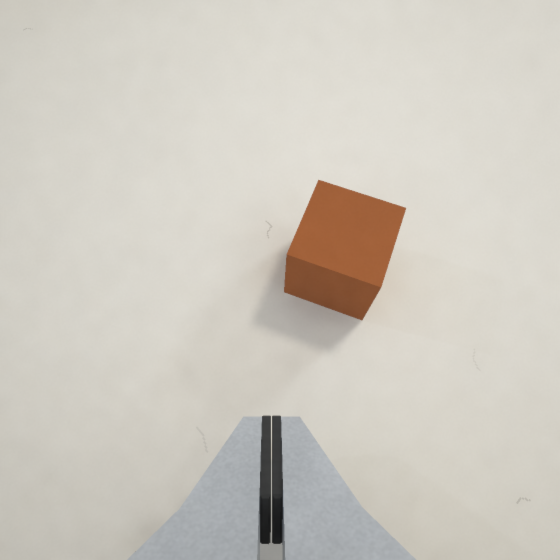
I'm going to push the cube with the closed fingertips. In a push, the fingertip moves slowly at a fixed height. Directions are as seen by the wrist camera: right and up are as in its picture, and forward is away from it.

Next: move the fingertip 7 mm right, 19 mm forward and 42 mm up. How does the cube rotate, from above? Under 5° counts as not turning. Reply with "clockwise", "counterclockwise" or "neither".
clockwise
